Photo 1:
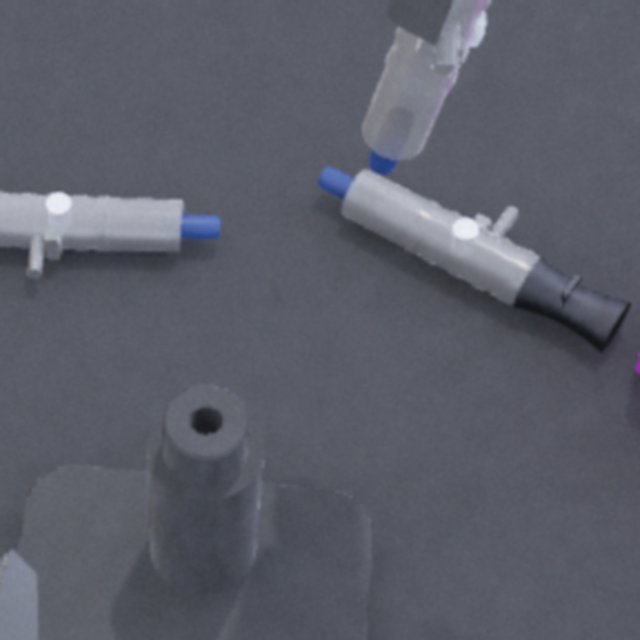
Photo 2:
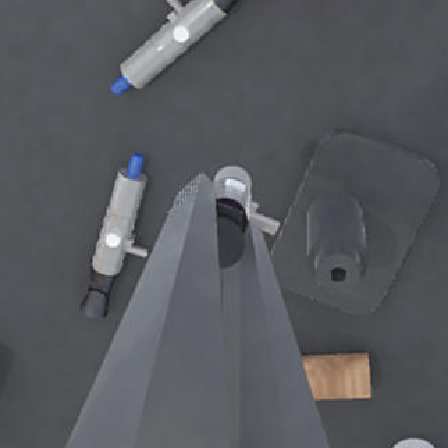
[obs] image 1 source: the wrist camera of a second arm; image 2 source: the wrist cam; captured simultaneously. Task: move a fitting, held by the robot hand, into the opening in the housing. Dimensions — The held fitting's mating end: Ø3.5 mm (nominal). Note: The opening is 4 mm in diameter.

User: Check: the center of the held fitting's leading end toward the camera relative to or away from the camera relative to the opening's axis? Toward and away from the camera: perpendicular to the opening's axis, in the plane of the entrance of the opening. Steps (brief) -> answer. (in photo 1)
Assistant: Photo 1: tip at (380, 166), opening at (206, 420)
Photo 2: tip at (233, 178), opening at (338, 275)
Let g be the gap along the axis, d the offset away from photo 1's camera, and s the offset to the right in photo 1
s ≈ 18.3 mm
In photo 1 it looks 31.7 mm out along the axis: 0.53 g + 0.85 d - 0.07 s = 31.7
In photo 2 it looks -21.7 mm out along the axis: 0.47 g - 0.38 d - 0.8 s = -21.7
Solving: g = 10.9 mm, d = 32.0 mm
Answer: away
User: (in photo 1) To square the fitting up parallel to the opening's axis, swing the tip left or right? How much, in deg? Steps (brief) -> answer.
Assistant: Tip at (380, 166)
10 mm back along its center line: (403, 111)
If it were straight, that would be at (388, 111)
The difference has a component of 14.6 px right
At about 8.49 px/mm, that's 14.6 / 8.49 = 1.7 mm
Its rear end leans asin(1.7 / 10) = 10° that way, so its tip points left
Answer: right, 10 degrees
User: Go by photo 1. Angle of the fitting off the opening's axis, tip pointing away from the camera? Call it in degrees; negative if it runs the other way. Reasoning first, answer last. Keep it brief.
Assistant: Tip at (380, 166)
10 mm back along its center line: (403, 111)
If it were straight, that would be at (388, 111)
The difference has a component of 1.9 px away from the camera
At about 6.52 px/mm, that's 1.9 / 6.52 = 0.3 mm
Its rear end leans asin(0.3 / 10) = 2° that way, so its tip points toward the camera
Answer: -2
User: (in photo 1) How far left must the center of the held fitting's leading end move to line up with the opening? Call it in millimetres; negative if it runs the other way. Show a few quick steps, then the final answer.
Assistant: Tip at (380, 166), opening at (206, 420)
Gap along the axis ≈ 10.9 mm
Pushed straight in, it lands at (371, 221)
Its miss has a component of 146.0 px right
Scale that way ≈ 7.98 px/mm
Offset = 146.0 / 7.98 = 18.3 mm
Answer: +18.3
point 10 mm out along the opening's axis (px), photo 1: (207, 375)
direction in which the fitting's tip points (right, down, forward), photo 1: [-0.12, 0.45, 0.89]
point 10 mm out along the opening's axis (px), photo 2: (339, 296)
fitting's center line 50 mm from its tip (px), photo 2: (219, 242)
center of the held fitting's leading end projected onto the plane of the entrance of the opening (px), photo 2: (237, 160)
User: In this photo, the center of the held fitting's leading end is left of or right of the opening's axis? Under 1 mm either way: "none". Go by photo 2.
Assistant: left
